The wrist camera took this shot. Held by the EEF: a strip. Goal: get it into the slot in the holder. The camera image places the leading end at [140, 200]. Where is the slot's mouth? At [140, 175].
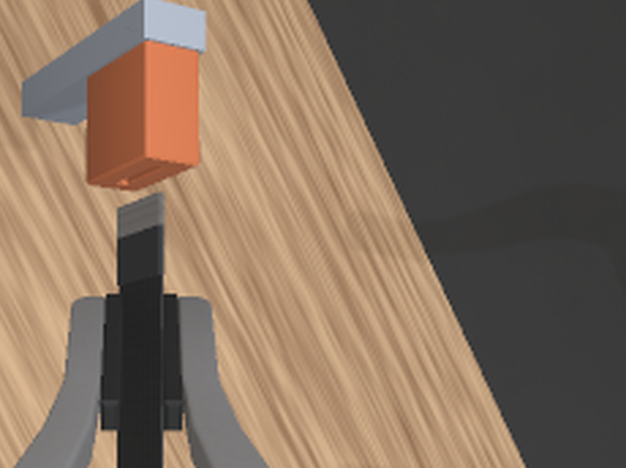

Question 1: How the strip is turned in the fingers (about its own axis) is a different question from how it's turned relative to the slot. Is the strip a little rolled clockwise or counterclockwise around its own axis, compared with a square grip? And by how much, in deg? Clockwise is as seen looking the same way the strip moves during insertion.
Clockwise, 31°
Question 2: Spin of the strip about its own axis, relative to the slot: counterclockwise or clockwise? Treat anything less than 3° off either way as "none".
none
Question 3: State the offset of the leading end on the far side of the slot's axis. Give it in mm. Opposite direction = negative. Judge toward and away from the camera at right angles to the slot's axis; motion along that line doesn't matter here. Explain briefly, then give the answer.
Leading end at [140, 200], slot at [140, 175]
Gap along the axis ≈ 9.5 mm
Pushed straight in, it lands at [140, 125]
Its miss has a component of 49.6 px to the near side
Scale that way ≈ 2.07 px/mm
Offset = 49.6 / 2.07 = 24.0 mm
Final answer: -24.0
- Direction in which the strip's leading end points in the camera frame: [0.00, -0.98, 0.18]
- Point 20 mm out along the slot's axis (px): [140, 312]
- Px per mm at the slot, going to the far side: 1.8
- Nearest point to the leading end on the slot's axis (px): [140, 239]
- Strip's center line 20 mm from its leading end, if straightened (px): [140, 363]
